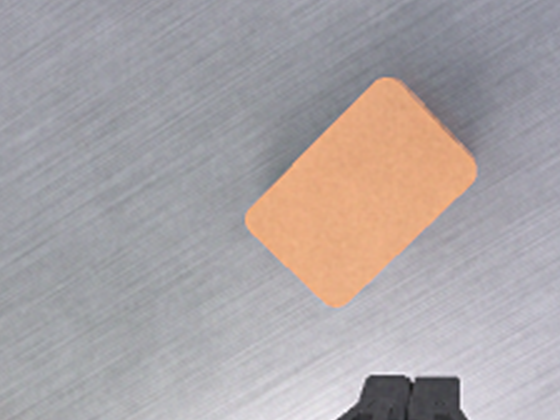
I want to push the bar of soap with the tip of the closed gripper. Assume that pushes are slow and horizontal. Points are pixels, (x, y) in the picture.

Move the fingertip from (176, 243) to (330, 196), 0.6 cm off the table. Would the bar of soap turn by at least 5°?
No
